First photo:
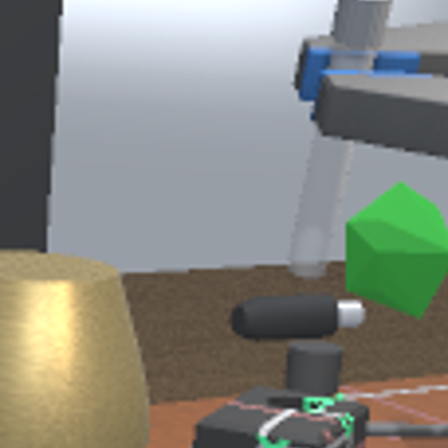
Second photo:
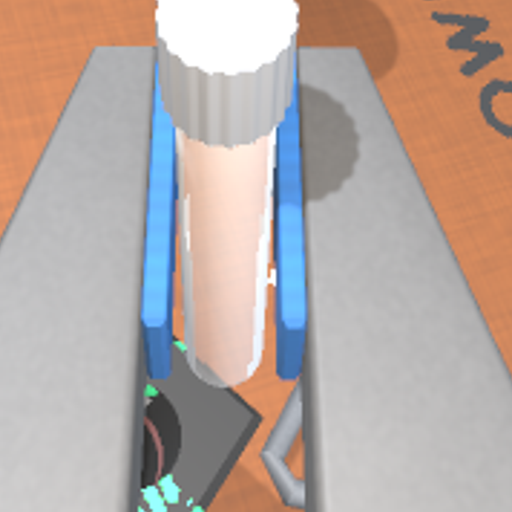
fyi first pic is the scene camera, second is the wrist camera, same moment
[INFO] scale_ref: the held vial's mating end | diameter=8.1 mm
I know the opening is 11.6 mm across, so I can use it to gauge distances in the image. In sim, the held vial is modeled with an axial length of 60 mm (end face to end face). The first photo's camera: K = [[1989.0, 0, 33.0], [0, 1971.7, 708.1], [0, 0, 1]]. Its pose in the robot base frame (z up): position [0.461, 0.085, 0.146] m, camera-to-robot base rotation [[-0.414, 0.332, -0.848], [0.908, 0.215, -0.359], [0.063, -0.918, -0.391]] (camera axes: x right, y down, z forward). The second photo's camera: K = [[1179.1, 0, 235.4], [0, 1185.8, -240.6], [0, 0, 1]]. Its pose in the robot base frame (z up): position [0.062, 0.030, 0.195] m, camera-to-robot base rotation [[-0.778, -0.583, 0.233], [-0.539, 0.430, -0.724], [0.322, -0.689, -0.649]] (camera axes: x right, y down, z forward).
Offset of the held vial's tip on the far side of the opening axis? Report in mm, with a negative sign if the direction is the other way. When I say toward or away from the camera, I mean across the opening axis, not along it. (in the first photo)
1.7
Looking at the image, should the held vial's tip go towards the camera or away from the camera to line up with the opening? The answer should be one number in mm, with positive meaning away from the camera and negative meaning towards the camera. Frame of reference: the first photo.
-1.7
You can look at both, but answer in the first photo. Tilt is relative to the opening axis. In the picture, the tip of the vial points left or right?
left
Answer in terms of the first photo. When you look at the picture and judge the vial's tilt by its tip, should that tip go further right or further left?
The tip should go further right.
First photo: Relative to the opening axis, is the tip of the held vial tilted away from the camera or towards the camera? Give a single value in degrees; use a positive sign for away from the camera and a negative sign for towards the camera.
17
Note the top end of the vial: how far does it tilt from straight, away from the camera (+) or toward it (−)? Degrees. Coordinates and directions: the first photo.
-17°
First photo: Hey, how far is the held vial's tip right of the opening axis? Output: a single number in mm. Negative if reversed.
-0.7
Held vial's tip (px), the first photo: [305, 270]
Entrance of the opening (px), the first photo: [293, 403]
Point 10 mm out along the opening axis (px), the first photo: [298, 357]
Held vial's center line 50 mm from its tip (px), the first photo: [356, 39]
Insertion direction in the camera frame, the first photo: [-0.06, 0.92, 0.39]
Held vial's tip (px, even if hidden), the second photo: [223, 349]
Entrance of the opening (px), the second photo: [135, 434]
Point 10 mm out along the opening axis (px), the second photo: [158, 405]
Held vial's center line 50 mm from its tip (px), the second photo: [226, 87]
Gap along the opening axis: 28.0 mm
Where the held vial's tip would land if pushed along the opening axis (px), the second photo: [150, 434]
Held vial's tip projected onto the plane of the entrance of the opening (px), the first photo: [290, 400]
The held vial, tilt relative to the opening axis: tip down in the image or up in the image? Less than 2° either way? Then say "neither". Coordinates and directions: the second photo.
neither
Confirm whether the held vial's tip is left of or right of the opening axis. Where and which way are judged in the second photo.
Right
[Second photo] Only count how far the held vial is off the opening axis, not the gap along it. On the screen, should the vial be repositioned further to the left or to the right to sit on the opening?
It should be repositioned further to the left.
